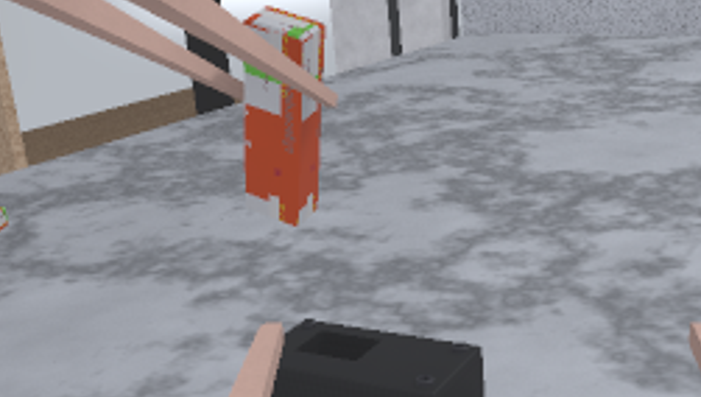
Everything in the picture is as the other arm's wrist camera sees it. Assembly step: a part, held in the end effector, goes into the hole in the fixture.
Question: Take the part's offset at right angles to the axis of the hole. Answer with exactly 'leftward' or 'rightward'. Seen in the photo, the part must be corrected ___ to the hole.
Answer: rightward

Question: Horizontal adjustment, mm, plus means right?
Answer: 14 mm

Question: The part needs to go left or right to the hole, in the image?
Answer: Right

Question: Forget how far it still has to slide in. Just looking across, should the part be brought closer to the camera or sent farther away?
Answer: closer

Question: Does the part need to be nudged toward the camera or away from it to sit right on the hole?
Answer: Toward it

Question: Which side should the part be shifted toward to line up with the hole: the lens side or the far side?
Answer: the lens side

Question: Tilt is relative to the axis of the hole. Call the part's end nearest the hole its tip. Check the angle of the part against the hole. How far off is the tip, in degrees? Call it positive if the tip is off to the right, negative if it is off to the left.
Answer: -7°

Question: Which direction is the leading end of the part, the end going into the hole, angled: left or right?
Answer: left

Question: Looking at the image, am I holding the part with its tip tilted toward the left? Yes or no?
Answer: Yes

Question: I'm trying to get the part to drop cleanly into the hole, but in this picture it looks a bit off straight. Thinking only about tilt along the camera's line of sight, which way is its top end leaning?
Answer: Toward the camera

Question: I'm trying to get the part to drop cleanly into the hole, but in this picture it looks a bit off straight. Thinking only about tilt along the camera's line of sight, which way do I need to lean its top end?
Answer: Away from the camera

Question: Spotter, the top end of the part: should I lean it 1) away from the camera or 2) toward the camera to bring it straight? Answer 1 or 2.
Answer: 1
